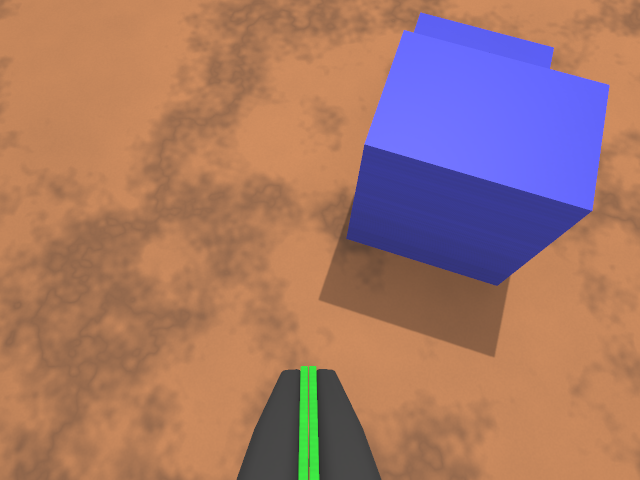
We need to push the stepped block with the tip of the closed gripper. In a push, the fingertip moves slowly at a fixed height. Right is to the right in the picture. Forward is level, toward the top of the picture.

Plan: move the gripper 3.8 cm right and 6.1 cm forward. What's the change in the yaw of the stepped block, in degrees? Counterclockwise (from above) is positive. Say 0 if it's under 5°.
0
